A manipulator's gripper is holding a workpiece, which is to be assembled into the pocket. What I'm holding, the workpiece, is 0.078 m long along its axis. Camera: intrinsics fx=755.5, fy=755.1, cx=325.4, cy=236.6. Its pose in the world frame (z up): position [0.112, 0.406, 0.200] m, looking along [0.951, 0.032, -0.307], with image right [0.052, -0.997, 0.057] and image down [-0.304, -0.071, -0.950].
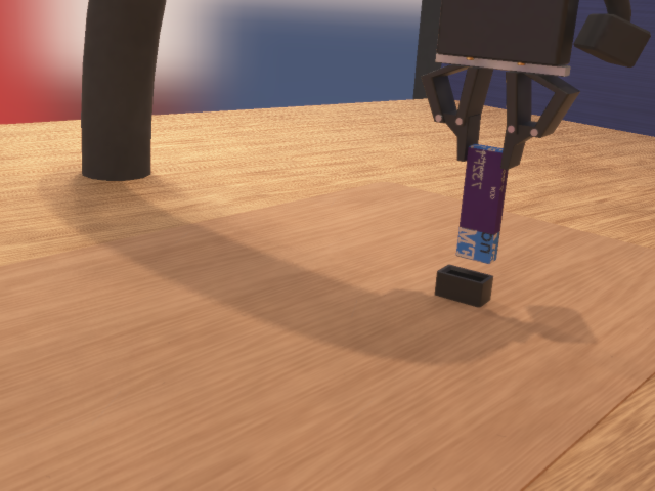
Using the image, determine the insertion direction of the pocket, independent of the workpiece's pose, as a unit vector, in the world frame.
[0.00, 0.00, -1.00]
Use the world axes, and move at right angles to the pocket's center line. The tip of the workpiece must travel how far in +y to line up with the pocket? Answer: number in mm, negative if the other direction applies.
5.8
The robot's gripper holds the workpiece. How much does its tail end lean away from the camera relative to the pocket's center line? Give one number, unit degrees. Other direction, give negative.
0
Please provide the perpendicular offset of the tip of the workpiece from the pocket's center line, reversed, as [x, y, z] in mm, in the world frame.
[2.0, 5.8, 0.0]
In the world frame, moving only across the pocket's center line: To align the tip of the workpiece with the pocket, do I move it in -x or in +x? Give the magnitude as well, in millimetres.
+x, 2.0 mm
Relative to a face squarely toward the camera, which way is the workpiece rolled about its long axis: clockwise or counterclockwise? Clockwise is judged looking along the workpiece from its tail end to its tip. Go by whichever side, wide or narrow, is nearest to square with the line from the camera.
clockwise
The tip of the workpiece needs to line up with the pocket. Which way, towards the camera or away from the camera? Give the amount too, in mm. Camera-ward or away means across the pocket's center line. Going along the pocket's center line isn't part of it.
away, 1.0 mm
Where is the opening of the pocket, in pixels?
(465, 273)
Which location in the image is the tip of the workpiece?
(475, 258)
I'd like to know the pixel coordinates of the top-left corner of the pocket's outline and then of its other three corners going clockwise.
(444, 271), (451, 267), (485, 276), (479, 280)
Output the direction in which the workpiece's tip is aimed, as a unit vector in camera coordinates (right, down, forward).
[-0.05, 0.95, 0.31]
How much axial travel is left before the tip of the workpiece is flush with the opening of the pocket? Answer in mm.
12.4 mm
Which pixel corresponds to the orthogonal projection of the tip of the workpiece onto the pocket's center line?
(467, 257)
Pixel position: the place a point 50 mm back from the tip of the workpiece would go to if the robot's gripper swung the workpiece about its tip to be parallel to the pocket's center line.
(484, 188)
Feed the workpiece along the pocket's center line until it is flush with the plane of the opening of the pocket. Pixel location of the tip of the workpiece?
(473, 275)
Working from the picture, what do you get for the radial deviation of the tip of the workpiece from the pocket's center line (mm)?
6.1 mm
